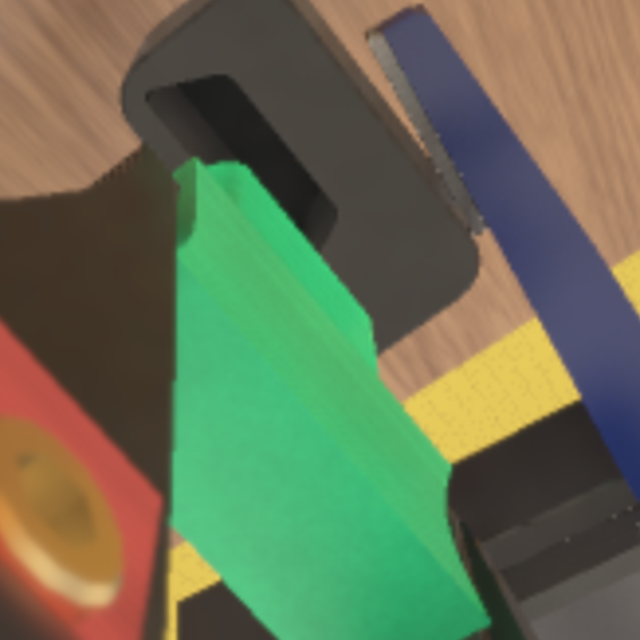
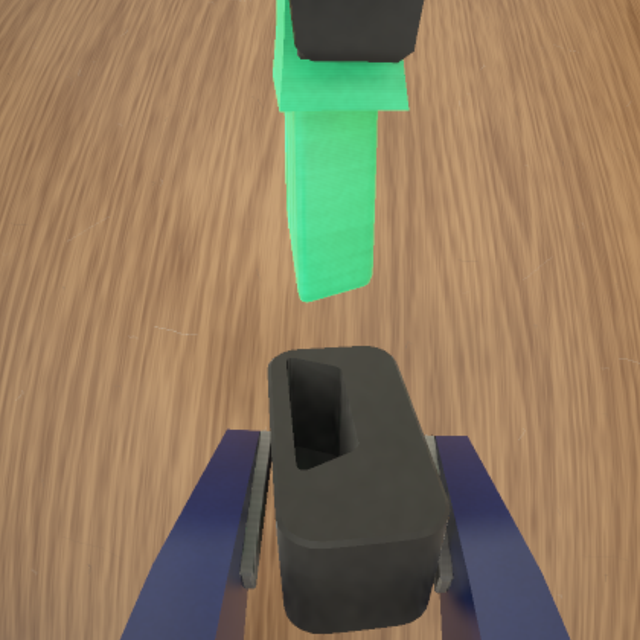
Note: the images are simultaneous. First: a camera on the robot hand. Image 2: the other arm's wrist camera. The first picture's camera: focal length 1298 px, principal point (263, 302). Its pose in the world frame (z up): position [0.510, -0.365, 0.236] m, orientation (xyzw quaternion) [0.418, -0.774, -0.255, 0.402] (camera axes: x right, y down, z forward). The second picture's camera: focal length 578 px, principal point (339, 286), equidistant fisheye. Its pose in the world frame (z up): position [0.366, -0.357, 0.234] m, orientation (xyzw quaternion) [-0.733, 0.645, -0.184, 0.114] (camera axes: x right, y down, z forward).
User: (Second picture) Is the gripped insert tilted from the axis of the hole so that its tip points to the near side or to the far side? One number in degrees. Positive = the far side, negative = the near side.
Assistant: 0
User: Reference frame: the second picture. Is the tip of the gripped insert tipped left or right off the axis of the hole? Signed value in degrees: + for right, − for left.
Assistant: +1
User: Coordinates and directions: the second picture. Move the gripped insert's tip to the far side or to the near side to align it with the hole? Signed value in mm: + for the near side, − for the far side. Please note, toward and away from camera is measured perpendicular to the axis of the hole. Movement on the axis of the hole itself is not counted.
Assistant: -2.9
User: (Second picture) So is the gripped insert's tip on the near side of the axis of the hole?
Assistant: yes
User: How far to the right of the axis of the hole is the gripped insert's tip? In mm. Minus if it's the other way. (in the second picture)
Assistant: +0.8
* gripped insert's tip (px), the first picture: (271, 267)
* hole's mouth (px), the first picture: (253, 169)
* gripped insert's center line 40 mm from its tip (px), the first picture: (266, 462)
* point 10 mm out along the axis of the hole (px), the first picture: (251, 192)
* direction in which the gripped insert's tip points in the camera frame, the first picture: [0.01, -0.37, 0.93]
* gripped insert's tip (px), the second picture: (325, 252)
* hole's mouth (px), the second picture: (320, 406)
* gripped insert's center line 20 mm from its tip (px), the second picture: (325, 107)
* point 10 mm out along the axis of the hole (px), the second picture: (320, 356)
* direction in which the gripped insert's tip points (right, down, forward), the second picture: [-0.01, 0.89, 0.46]
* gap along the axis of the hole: 29.3 mm
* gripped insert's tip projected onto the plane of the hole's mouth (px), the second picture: (324, 417)
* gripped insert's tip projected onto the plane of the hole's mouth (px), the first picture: (271, 185)
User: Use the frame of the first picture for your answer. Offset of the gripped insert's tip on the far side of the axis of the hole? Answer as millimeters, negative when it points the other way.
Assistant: +2.0
